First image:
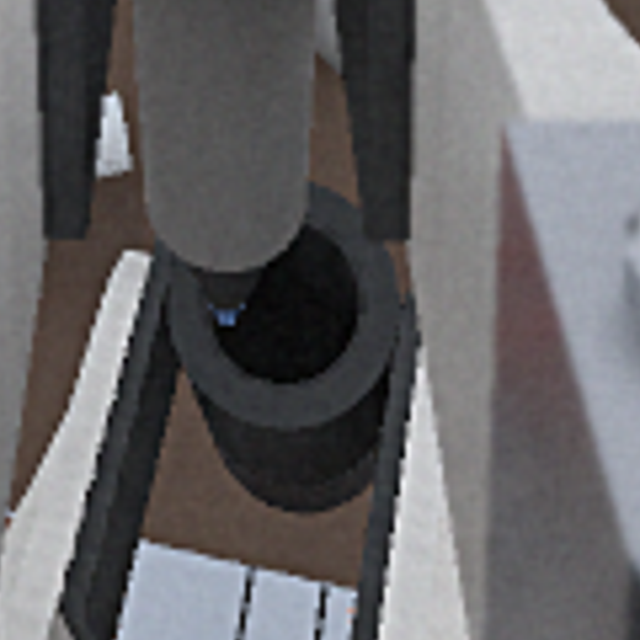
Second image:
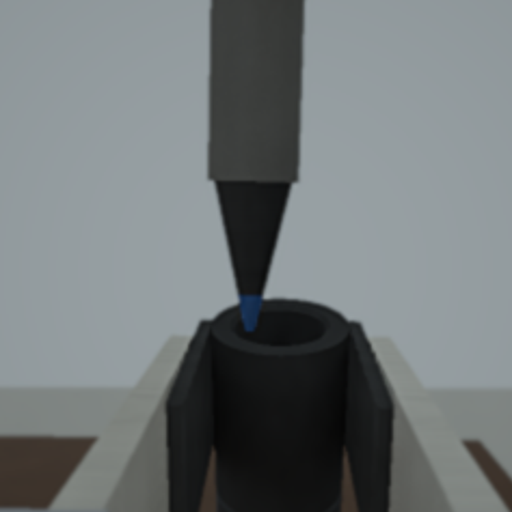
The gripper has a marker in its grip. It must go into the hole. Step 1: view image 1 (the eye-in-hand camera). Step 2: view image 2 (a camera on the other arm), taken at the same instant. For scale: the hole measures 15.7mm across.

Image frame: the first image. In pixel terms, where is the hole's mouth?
(282, 297)
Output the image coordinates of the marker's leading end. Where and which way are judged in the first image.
(226, 318)
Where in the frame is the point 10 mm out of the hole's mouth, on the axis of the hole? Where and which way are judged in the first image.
(277, 270)
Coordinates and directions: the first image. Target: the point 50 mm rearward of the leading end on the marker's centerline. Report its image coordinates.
(224, 31)
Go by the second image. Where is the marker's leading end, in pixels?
(249, 330)
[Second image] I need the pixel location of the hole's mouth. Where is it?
(280, 324)
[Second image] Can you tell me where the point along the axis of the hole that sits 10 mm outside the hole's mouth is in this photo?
(280, 269)
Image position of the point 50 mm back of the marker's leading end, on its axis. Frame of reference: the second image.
(257, 20)
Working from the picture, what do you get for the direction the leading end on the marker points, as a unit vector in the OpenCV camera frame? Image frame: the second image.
[-0.03, 0.99, 0.12]
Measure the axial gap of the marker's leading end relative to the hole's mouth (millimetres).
0.3 mm
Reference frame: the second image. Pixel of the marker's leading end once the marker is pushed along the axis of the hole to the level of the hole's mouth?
(249, 331)
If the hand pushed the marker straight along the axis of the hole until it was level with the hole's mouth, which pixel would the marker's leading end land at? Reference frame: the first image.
(226, 319)
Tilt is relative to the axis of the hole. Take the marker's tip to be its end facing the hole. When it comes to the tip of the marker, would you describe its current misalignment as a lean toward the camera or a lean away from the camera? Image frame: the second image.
Toward
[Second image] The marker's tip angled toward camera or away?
toward
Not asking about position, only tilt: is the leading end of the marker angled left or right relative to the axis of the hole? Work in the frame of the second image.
left
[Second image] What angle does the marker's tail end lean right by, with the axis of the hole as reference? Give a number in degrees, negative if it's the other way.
2
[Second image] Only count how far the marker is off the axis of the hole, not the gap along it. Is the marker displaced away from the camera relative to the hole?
No
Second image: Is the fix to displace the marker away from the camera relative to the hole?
Yes
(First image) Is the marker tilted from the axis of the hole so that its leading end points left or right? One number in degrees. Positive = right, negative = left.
-4
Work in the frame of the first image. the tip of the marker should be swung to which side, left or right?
right
